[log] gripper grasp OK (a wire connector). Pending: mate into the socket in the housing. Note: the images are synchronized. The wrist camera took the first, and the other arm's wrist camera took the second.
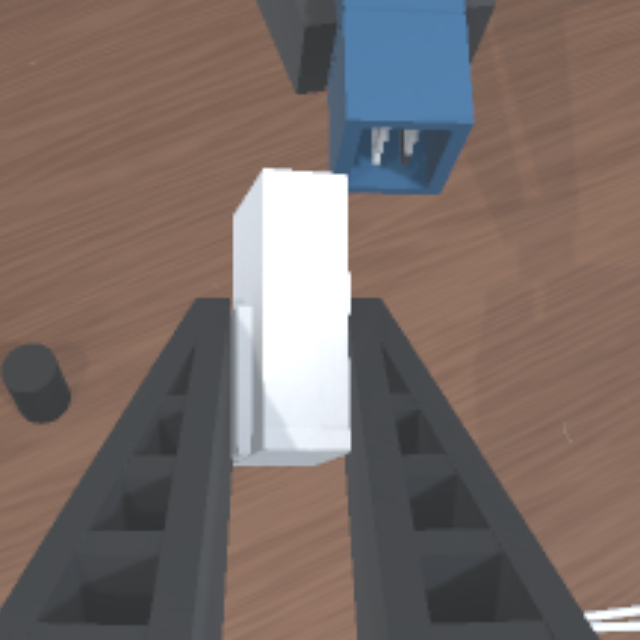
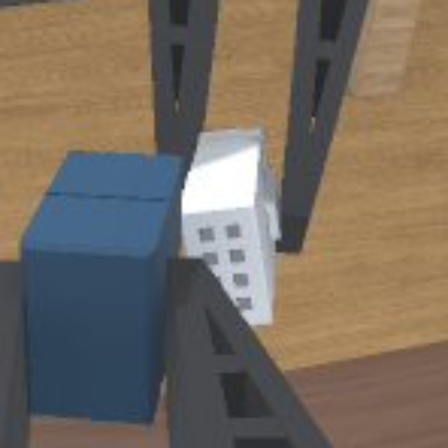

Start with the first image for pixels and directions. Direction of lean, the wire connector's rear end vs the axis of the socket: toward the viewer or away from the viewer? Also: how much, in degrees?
away, 2°
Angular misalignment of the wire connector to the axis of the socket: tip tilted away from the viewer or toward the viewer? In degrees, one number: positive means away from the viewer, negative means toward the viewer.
-2
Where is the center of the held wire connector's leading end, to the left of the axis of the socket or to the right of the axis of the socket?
left
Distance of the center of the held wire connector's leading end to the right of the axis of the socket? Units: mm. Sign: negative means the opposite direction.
-11.5
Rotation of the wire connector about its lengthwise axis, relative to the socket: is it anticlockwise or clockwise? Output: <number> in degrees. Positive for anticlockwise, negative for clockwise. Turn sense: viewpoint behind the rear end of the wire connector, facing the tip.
-11
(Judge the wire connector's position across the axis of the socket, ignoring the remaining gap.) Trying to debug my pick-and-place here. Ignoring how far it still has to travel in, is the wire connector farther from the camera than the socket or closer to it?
Farther
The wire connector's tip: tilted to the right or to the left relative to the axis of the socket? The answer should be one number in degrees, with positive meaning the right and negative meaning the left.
0
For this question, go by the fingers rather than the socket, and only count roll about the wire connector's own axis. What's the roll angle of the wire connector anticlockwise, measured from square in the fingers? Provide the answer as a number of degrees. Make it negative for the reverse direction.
-14
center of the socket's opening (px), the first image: (397, 160)
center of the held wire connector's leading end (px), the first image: (286, 194)
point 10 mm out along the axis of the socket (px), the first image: (400, 252)
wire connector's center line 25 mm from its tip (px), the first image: (289, 432)
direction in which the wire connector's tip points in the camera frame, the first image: [-0.01, -0.98, 0.22]
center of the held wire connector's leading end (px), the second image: (225, 269)
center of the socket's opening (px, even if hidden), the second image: (125, 232)
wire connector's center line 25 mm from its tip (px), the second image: (236, 194)
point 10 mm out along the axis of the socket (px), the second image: (138, 197)
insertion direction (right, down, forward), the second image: [-0.18, 0.46, -0.87]
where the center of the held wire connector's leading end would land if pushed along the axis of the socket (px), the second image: (224, 277)
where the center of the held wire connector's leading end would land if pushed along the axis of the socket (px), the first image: (286, 176)
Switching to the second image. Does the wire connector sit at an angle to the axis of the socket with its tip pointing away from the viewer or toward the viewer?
toward
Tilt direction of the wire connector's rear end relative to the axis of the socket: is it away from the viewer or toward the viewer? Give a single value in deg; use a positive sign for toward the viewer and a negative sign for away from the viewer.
-2
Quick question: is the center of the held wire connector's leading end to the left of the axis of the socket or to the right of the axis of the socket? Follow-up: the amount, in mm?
right, 11.8 mm
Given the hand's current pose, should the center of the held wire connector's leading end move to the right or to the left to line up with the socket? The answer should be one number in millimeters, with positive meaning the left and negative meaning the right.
+11.8
